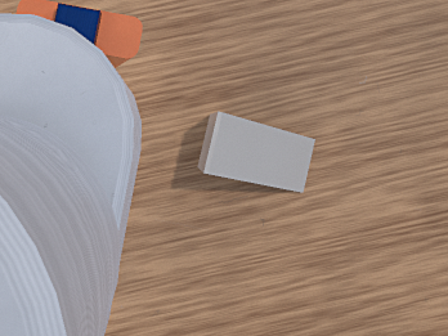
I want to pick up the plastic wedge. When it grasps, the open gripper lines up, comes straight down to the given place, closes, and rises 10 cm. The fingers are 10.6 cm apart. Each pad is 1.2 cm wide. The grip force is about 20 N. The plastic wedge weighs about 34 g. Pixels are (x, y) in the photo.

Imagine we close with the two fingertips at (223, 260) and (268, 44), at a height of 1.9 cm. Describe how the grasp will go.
It's held firmly, and lifts cleanly.
